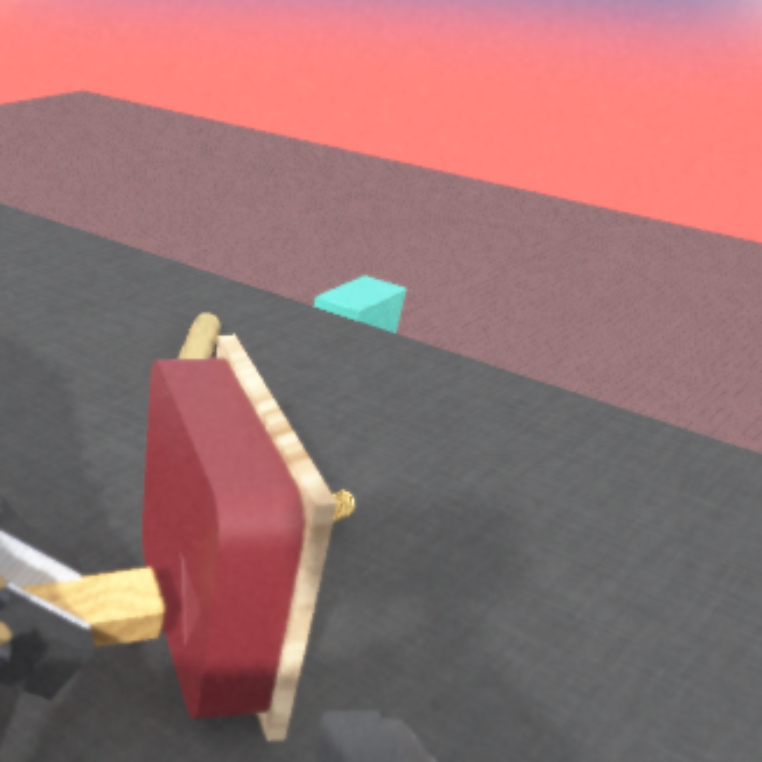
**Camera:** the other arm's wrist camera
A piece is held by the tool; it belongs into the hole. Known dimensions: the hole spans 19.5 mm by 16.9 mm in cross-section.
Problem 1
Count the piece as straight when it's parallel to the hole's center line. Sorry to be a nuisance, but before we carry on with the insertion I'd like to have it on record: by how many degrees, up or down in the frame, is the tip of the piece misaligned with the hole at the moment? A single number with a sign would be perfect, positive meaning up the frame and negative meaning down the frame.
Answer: +4.5°

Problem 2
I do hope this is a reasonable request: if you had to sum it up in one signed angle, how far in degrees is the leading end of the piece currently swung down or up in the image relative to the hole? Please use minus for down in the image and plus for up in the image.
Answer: +4.5°
